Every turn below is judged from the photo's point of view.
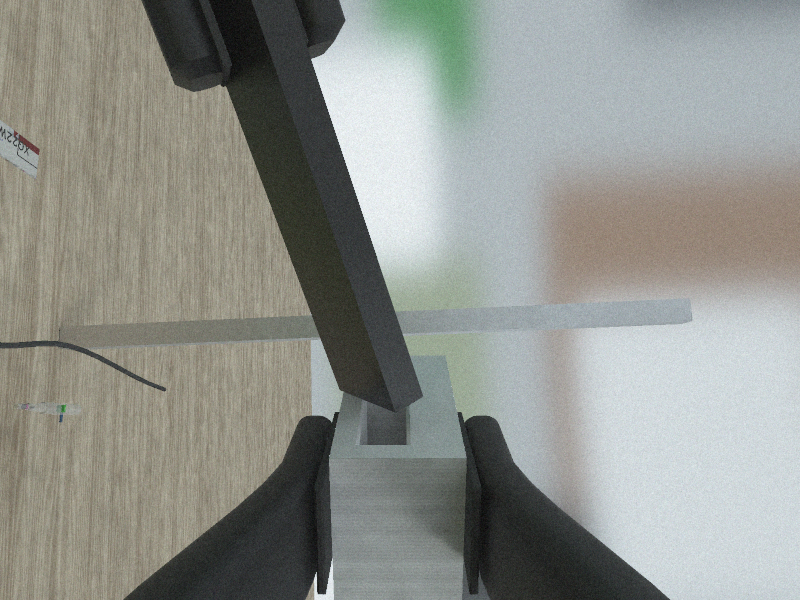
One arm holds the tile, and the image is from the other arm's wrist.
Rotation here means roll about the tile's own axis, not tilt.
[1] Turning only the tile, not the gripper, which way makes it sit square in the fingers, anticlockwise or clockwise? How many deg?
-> Clockwise, 16.5 degrees

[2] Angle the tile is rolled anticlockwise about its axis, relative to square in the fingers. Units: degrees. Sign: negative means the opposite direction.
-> 16.5
